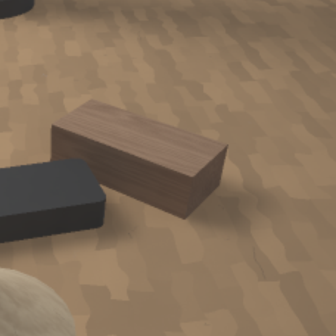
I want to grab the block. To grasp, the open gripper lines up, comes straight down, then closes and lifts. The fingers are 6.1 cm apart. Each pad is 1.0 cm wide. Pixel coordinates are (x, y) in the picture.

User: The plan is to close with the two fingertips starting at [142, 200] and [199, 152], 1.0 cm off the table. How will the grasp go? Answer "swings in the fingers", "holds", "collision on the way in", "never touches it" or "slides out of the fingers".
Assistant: holds
